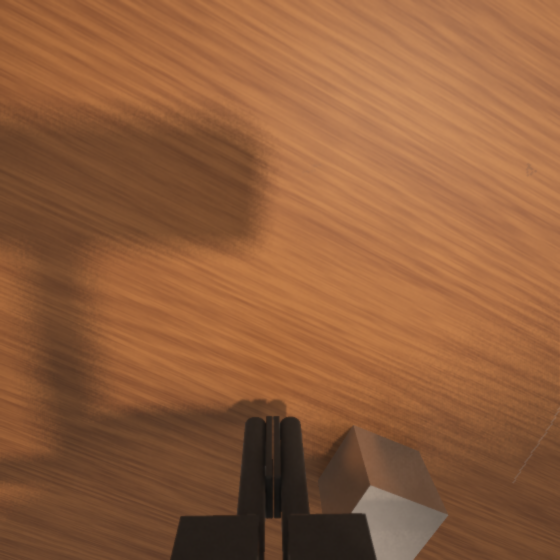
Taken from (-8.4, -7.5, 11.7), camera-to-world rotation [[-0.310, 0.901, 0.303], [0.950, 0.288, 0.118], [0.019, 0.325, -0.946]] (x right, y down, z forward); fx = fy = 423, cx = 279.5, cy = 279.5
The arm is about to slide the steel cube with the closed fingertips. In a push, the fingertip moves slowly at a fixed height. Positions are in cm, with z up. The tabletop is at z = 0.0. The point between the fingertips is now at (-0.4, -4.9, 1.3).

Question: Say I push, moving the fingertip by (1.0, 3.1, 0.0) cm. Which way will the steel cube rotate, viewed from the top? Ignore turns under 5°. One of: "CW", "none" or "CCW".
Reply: none
